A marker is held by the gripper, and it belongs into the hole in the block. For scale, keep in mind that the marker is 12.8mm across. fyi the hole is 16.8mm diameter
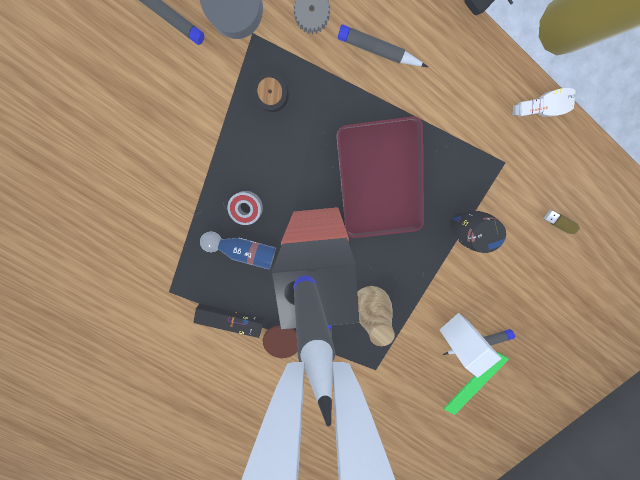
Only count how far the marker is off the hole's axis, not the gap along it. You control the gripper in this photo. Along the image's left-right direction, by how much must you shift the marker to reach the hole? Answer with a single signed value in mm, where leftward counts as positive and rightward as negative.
+3 mm
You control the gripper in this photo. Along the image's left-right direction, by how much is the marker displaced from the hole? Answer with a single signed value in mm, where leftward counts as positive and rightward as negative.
-3 mm
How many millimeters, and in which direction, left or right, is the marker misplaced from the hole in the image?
3 mm, right
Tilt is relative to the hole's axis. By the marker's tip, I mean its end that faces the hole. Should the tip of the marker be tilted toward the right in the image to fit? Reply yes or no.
yes
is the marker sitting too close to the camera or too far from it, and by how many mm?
too close to the camera, 12 mm
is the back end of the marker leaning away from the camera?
no
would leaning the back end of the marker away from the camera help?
yes
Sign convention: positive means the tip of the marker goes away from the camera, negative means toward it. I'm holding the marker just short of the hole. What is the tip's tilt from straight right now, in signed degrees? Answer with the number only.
7
